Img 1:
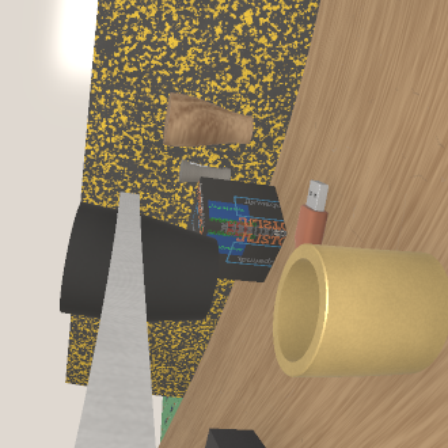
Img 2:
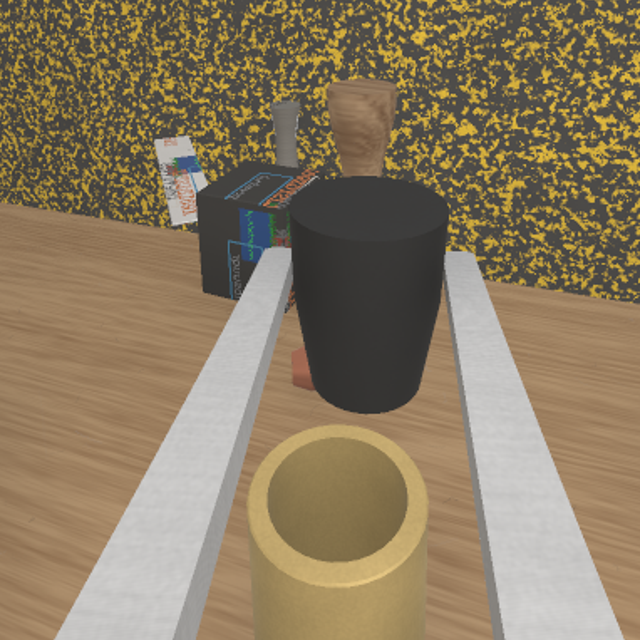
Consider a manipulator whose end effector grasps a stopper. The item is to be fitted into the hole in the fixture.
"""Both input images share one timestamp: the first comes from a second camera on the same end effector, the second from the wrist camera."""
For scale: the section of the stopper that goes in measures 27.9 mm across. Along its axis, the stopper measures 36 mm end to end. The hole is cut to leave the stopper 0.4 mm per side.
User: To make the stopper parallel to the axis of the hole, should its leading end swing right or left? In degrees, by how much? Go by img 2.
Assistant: 1° right
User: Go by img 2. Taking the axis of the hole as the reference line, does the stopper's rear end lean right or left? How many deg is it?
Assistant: 1° right
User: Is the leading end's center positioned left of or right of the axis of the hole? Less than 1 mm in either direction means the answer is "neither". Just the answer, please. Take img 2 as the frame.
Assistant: right
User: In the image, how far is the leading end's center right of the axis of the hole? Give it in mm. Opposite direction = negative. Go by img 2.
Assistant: 5.9
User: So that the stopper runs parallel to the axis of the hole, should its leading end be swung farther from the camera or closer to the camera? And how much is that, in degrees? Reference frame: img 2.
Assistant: 1° farther
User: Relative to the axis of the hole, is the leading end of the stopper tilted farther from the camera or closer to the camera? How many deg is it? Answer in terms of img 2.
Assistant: 1° closer
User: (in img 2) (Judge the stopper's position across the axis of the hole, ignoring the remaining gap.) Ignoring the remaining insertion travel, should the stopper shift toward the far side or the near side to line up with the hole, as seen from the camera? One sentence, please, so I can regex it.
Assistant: It should shift toward the near side.
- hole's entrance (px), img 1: (296, 310)
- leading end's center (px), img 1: (208, 279)
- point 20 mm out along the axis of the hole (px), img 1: (227, 305)
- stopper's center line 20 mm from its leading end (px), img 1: (132, 267)
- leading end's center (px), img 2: (365, 373)
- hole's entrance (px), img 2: (337, 493)
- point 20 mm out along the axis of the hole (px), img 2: (336, 410)
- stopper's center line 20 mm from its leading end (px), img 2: (367, 282)
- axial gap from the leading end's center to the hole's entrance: 26.3 mm
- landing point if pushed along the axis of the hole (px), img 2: (366, 482)
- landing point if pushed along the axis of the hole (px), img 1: (300, 287)
